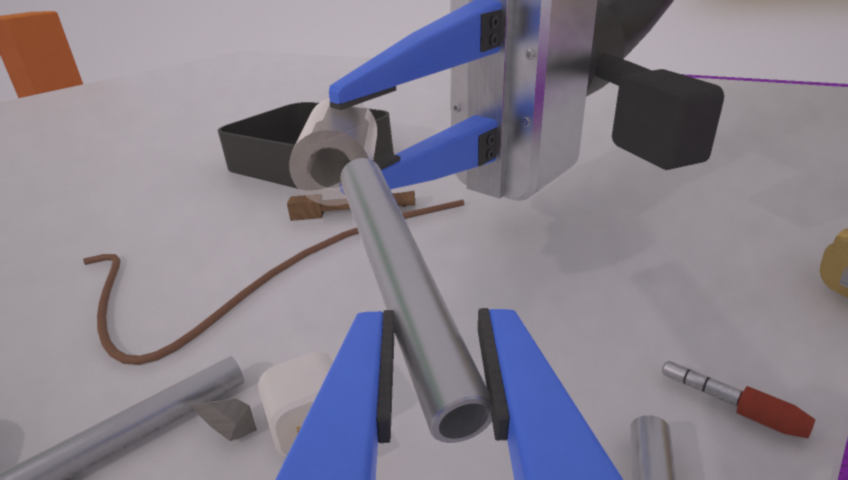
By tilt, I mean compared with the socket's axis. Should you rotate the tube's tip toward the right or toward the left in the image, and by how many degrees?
Toward the right, 16.4°

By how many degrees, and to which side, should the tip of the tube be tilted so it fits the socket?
16.4° to the right

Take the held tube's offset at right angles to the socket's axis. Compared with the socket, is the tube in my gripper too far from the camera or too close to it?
It's too close to the camera.

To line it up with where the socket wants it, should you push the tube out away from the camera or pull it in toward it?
Push out

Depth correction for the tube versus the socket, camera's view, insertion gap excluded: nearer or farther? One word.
farther

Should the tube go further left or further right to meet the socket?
left

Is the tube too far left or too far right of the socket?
right

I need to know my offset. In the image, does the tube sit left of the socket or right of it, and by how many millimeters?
Right of it, 10.7 mm
